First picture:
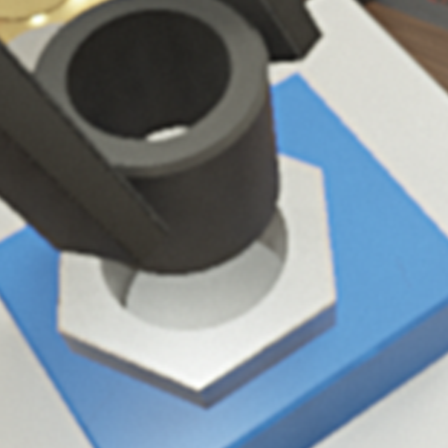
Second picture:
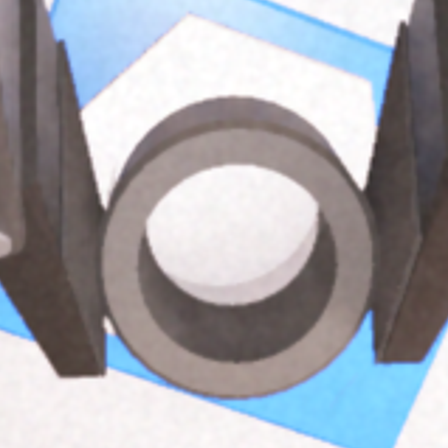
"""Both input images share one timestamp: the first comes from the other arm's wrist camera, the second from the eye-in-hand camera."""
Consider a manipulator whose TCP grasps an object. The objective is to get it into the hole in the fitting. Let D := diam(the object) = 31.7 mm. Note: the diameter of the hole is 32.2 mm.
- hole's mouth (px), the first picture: [194, 244]
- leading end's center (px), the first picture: [180, 186]
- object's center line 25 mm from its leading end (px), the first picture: [151, 82]
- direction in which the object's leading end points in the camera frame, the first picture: [0.02, 0.47, 0.88]
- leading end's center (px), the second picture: [232, 221]
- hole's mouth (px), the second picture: [221, 208]
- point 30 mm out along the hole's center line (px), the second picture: [225, 251]
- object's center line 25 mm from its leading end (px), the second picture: [236, 263]
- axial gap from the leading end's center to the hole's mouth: 15.1 mm
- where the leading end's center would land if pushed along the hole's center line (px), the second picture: [229, 202]
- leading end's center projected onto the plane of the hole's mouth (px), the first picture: [194, 237]
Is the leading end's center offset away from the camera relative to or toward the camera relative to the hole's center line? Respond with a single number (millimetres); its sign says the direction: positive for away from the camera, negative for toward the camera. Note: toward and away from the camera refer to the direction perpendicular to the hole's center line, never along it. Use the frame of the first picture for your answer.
1.4
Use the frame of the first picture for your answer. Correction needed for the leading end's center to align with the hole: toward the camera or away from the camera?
toward
